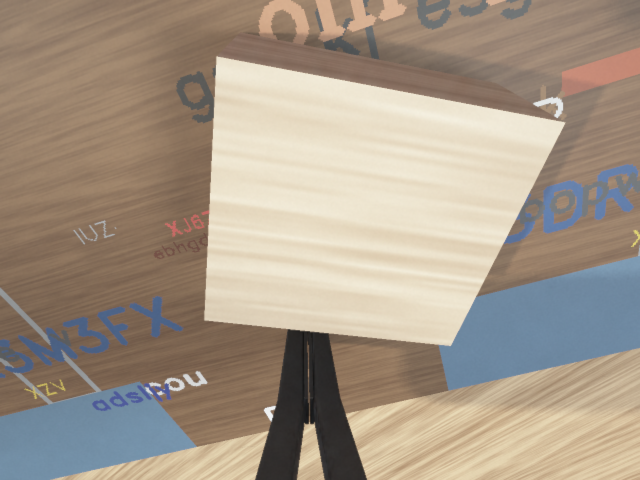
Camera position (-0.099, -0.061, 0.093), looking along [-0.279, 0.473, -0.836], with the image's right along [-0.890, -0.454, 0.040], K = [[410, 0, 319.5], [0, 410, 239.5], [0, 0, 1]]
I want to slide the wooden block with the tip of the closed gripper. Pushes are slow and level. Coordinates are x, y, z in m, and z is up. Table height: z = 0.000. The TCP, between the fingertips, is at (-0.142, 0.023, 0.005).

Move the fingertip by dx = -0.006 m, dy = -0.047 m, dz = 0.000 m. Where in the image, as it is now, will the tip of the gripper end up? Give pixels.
(410, 227)

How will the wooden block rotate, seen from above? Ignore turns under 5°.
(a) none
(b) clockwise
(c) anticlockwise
c

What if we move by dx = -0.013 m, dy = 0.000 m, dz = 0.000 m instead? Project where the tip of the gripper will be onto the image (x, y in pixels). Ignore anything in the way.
(343, 350)

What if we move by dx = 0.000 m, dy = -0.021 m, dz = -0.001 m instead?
(339, 290)
